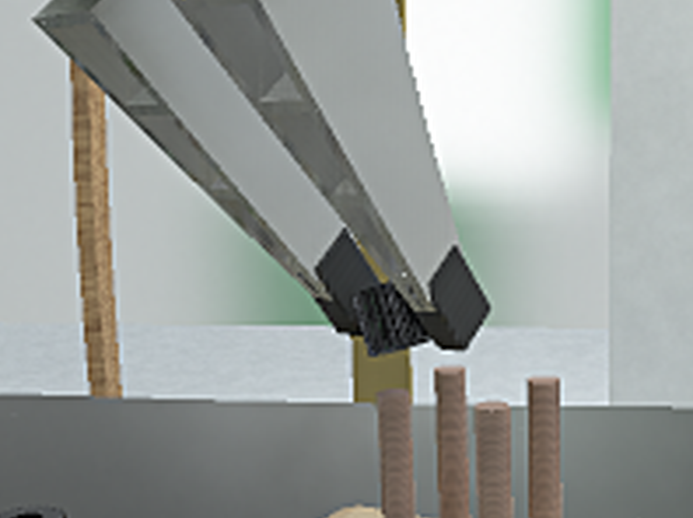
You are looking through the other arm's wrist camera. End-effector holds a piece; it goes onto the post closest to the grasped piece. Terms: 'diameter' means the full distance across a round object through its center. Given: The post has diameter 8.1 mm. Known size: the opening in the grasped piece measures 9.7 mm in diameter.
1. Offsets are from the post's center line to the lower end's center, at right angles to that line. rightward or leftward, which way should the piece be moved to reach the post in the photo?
leftward
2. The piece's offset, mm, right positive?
5.2 mm
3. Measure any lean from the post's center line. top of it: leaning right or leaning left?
left
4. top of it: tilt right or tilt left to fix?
right
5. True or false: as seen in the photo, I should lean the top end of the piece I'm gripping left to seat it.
False
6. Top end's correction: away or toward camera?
toward
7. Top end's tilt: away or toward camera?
away
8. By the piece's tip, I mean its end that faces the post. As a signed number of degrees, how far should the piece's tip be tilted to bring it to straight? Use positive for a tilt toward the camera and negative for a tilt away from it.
-17°
